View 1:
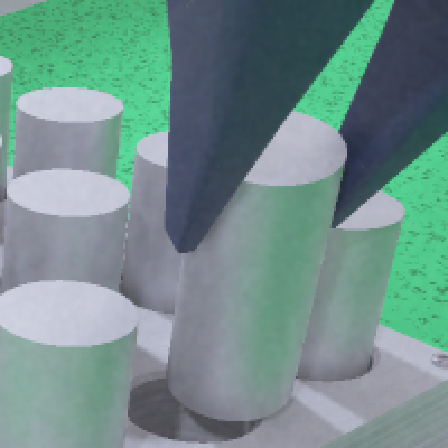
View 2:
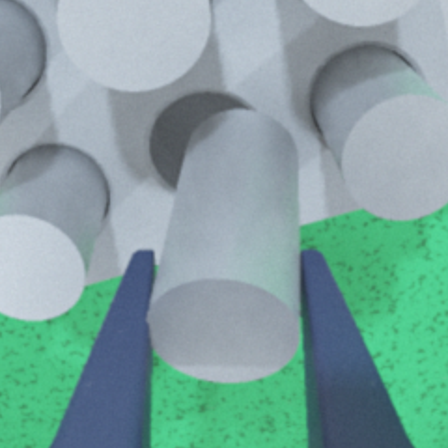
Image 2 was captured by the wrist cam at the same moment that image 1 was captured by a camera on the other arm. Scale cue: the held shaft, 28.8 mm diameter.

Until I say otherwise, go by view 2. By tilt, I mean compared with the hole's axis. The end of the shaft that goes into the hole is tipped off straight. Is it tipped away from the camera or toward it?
toward
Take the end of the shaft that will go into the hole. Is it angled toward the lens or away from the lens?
Toward the lens
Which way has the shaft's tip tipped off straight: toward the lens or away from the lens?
Toward the lens, by 9°.
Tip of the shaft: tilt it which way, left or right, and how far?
7° to the left
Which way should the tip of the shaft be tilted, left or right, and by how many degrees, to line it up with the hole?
Left, 7 degrees
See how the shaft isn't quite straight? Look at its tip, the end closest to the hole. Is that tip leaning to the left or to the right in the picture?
Right
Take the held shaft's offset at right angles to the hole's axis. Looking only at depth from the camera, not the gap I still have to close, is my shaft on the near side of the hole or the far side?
It's on the far side.
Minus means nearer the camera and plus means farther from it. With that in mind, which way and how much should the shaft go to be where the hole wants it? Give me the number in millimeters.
-1.3 mm
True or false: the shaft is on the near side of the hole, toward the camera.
False
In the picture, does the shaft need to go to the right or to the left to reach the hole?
It needs to go to the left.
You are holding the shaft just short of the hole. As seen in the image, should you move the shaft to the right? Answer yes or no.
No
